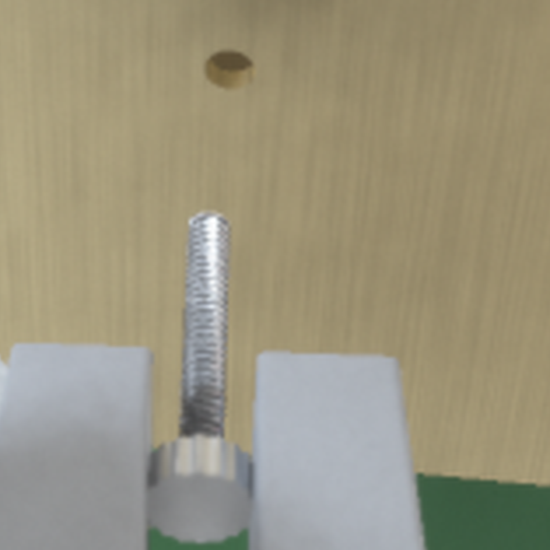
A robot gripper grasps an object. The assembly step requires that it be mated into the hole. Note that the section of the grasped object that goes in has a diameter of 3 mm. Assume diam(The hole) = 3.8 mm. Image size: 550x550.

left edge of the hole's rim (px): (204, 66)
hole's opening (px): (229, 70)
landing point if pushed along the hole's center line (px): (224, 113)
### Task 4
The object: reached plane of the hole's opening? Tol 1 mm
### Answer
no
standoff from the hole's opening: 12 mm
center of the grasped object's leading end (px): (209, 224)
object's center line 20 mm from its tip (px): (201, 448)
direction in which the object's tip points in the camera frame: [0.03, -0.65, 0.76]
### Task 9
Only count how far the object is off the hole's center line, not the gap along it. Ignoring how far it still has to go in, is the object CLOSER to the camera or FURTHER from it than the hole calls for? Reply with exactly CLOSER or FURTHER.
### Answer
FURTHER
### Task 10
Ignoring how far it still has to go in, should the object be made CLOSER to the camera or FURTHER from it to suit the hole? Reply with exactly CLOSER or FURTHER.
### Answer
CLOSER
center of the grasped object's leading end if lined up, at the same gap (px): (214, 180)
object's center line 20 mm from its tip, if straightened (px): (179, 447)
